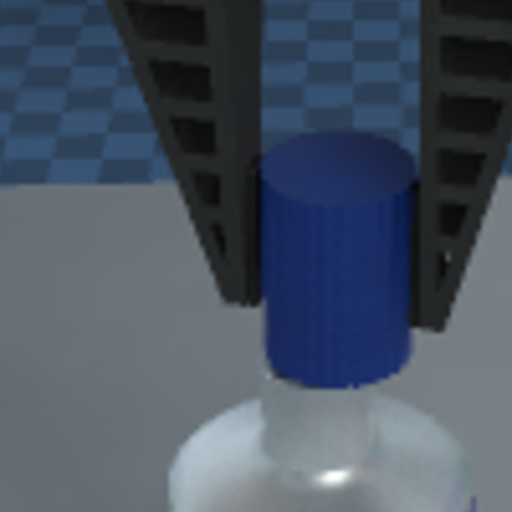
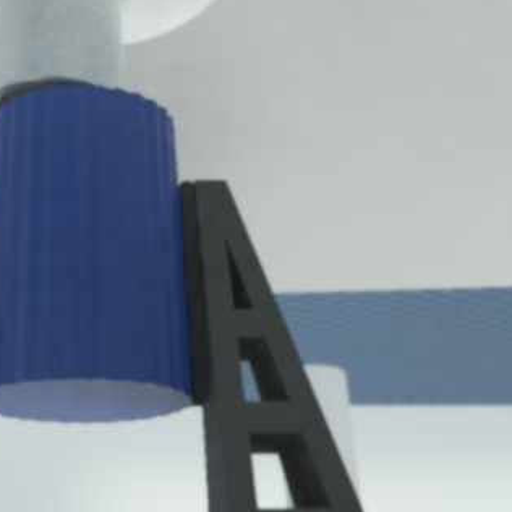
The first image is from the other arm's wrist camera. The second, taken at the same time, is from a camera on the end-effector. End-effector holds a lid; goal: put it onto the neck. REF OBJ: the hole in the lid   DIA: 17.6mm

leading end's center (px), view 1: (338, 346)
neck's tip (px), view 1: (314, 354)
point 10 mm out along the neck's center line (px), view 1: (312, 297)
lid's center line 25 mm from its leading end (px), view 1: (339, 197)
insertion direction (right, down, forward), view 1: [0.02, 0.77, 0.64]
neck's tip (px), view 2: (51, 111)
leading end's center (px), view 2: (81, 129)
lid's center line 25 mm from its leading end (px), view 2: (81, 352)
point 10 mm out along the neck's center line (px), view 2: (47, 191)
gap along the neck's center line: 2.0 mm
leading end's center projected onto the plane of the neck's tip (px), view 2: (82, 113)
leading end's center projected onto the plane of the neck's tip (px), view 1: (338, 358)
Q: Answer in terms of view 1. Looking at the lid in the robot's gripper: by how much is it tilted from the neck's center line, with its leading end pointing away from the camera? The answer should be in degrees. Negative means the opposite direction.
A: 0
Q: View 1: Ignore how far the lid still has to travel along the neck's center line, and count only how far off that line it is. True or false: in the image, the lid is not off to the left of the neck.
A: True
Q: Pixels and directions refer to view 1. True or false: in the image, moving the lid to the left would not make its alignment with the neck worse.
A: True
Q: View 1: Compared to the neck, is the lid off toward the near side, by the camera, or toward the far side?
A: Toward the near side, 1.2 mm.
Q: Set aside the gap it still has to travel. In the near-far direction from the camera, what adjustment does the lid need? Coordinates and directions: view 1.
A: Move it farther from the camera.
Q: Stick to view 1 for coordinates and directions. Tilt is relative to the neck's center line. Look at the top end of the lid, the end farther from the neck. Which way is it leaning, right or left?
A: Right
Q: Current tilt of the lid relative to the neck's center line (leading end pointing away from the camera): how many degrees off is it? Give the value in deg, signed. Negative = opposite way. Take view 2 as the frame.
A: 1
